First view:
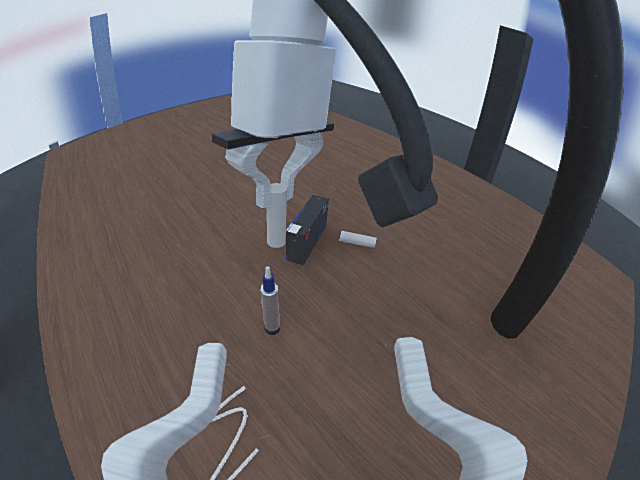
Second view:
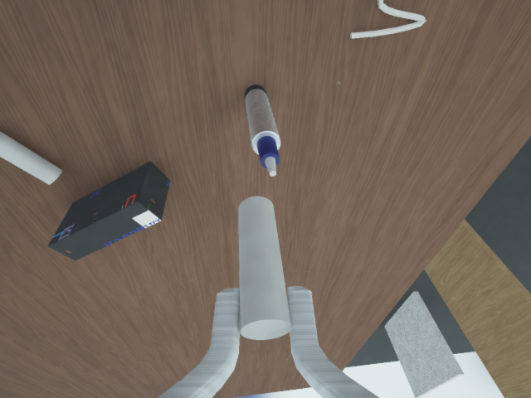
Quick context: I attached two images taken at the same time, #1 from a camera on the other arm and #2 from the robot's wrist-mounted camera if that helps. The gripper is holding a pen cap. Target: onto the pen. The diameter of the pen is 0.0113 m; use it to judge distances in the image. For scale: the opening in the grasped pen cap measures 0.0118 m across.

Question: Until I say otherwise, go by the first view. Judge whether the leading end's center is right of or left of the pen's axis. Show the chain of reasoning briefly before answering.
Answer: Leading end at (276, 242), pen at (267, 267)
Gap along the axis ≈ 23.2 mm
Pushed straight on, it lands at (277, 262)
Its miss has a component of 9.7 px right
Scale that way ≈ 1.14 px/mm
Offset = 9.7 / 1.14 = 8.5 mm
So: right
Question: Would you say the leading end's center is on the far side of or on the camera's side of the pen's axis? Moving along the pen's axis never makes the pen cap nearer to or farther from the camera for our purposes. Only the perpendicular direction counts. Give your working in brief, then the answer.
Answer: The first view: leading end at (276, 242), pen at (267, 267)
The second view: leading end at (256, 208), pen at (272, 173)
Let g be the gap along the axis, d the offset away from the first view's camera, and s the offset to the right in the first view
s ≈ 8.5 mm
In the first view it looks 20.7 mm out along the axis: 0.7 g + 0.71 d - 0.02 s = 20.7
In the second view it looks -10.5 mm across the axis (right is positive): -0.72 d - 0.69 s = -10.5
Solving: g = 23.3 mm, d = 6.4 mm
So: far side
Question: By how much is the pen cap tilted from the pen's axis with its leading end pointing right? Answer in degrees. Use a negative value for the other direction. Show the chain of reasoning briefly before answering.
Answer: Leading end at (276, 242)
50 mm back along its center line: (276, 189)
If it were straight, that would be at (275, 190)
The difference has a component of 1.7 px right
At about 1.36 px/mm, that's 1.7 / 1.36 = 1.2 mm
Its tail end leans asin(1.2 / 50) = 1° that way, so its leading end points left
So: -1
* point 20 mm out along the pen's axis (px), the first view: (266, 250)
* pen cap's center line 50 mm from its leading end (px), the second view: (265, 326)
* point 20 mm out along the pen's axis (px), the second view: (279, 201)
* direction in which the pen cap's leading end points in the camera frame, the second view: [-0.08, -0.69, 0.72]
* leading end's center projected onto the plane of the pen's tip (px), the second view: (251, 175)
